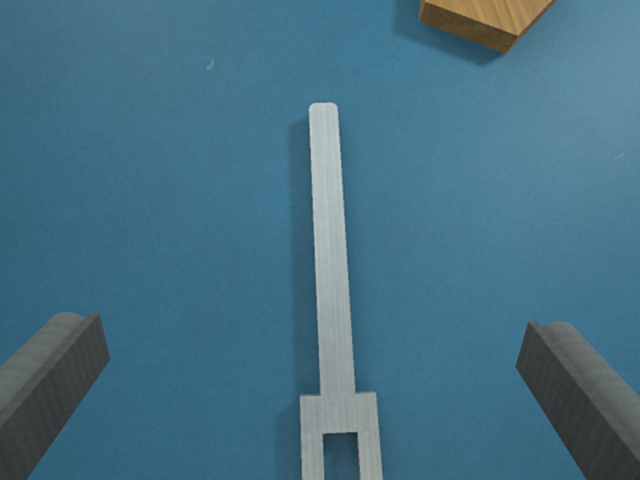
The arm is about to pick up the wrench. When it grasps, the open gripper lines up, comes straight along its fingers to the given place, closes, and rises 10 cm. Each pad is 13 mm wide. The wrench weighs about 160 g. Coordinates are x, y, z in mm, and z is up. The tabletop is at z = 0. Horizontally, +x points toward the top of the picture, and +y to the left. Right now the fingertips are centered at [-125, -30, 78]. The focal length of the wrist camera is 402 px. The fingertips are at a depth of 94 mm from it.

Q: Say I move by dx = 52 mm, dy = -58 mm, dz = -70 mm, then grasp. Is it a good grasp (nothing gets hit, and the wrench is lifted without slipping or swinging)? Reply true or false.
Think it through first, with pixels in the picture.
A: Open fingertips: [336, 221] and [556, 226]
Their height above the table: 8 mm
Way in: a finger hits the wrench at [319, 238].
Answer: false

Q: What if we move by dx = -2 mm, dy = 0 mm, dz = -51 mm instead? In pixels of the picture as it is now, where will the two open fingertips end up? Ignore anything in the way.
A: [176, 348] and [450, 353]

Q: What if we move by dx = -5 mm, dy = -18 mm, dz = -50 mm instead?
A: [227, 355] and [502, 360]

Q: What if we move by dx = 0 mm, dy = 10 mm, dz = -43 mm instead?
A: [139, 341] and [427, 346]

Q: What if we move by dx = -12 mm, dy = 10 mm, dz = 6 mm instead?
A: [33, 395] and [493, 403]

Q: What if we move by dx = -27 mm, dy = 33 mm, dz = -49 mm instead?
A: [67, 426] and [359, 431]
